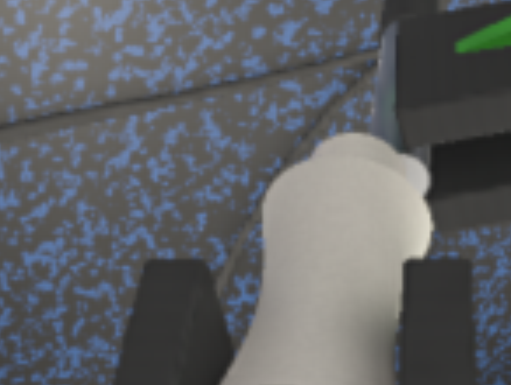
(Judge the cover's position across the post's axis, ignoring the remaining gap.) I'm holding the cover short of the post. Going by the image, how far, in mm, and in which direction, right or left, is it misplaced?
5.2 mm, left

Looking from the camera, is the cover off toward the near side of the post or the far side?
Near side

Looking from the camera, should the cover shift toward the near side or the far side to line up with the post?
Far side

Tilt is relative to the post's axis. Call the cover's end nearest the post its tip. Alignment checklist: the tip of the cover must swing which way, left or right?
left

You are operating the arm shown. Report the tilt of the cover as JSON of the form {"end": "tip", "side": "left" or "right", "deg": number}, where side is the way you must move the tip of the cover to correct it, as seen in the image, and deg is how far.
{"end": "tip", "side": "left", "deg": 3}

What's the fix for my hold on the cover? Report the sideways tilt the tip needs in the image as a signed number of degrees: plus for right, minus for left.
-3°
